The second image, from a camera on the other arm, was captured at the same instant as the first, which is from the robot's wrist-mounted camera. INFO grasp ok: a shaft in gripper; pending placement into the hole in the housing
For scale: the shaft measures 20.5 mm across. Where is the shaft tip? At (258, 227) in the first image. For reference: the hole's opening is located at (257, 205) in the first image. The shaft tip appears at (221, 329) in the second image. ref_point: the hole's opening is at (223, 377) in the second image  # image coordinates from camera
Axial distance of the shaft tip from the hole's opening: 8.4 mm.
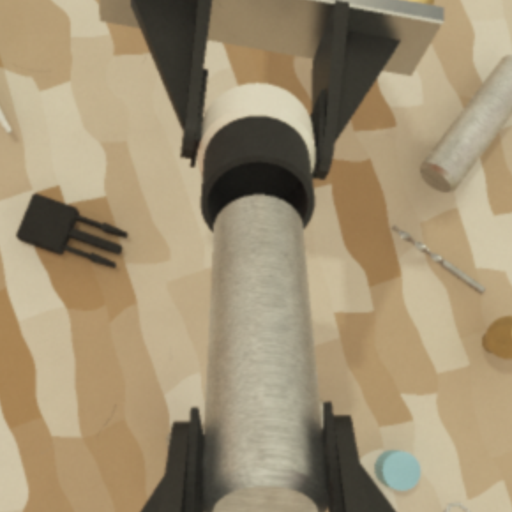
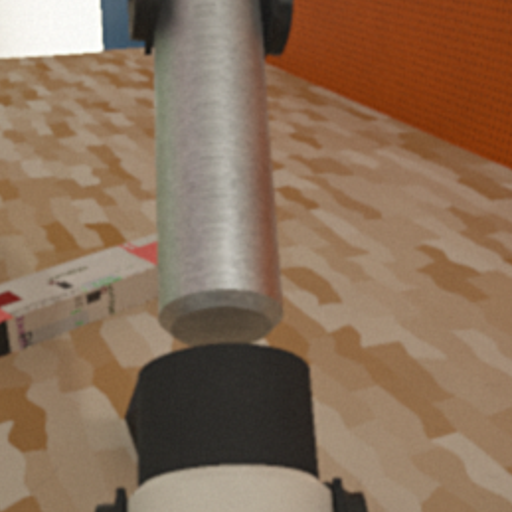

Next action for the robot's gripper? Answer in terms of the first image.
It's lined up and straight, so guide it straight in.
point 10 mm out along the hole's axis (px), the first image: (258, 231)
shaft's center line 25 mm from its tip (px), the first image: (259, 301)
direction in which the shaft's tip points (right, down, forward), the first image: [0.02, -0.71, 0.71]
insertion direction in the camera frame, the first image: [0.02, -0.71, 0.71]
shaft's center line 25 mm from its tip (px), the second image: (215, 197)
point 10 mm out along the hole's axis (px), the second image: (220, 320)
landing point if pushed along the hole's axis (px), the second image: (223, 377)
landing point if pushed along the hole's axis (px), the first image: (257, 205)
